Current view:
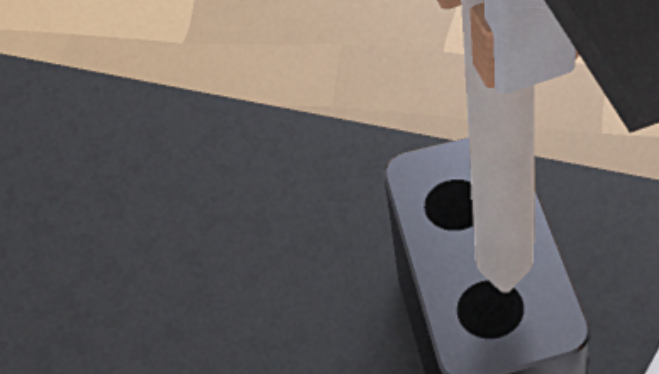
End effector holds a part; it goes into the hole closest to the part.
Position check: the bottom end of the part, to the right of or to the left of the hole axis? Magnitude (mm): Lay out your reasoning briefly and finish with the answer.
Lower end at (505, 286), hole at (490, 309)
Gap along the axis ≈ 6.5 mm
Pushed straight in, it lands at (505, 300)
Its miss has a component of 15.6 px to the right
Scale that way ≈ 4.07 px/mm
Offset = 15.6 / 4.07 = 3.8 mm
Answer: right, 3.8 mm

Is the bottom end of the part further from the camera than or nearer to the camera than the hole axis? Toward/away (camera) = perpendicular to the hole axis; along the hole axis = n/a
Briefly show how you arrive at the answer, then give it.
Lower end at (505, 286), hole at (490, 309)
Gap along the axis ≈ 6.5 mm
Pushed straight in, it lands at (505, 300)
Its miss has a component of 8.2 px further from the camera
Scale that way ≈ 3.54 px/mm
Offset = 8.2 / 3.54 = 2.3 mm
Answer: further

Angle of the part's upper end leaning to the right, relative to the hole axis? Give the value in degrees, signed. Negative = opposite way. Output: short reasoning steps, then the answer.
Lower end at (505, 286)
50 mm back along its center line: (502, 160)
If it were straight, that would be at (502, 160)
The difference has a component of 0.0 px to the left
At about 4.67 px/mm, that's 0.0 / 4.67 = 0.0 mm
Its upper end leans asin(0.0 / 50) = 0° that way
Answer: 0

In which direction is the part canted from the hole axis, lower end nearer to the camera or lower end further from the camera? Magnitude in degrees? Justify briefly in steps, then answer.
If it were straight, the part would be seen about 32° from end-on
It's seen about 32° from end-on
Its upper end leans 32 - 32 = 0°
Answer: 0 degrees

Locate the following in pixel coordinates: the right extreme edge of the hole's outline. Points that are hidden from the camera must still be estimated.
(524, 307)

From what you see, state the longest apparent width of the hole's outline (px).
68 px

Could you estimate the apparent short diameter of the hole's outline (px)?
59 px

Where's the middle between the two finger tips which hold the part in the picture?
(502, 22)

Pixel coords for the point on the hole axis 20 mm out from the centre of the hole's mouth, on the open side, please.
(488, 264)

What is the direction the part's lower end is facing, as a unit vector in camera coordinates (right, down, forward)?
[-0.01, 0.68, 0.73]
